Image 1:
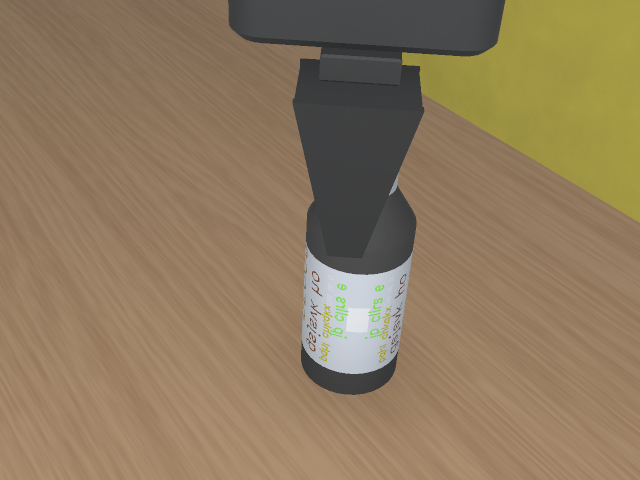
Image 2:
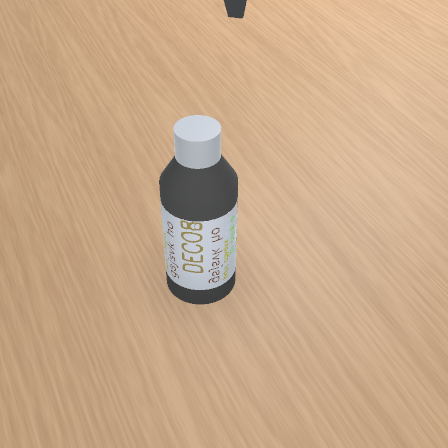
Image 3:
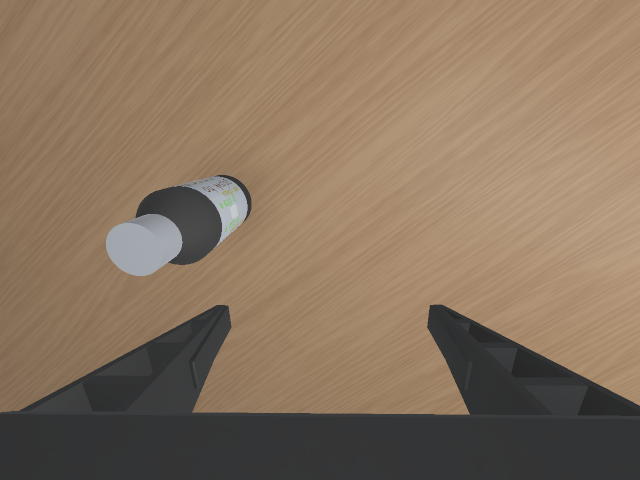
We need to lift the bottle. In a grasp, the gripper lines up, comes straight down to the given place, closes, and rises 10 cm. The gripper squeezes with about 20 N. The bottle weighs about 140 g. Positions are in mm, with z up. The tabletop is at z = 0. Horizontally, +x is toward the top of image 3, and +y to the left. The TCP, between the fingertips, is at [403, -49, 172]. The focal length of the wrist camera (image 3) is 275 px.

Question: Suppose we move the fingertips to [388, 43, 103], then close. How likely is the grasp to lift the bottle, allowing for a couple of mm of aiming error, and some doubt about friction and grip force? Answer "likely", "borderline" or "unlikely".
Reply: unlikely
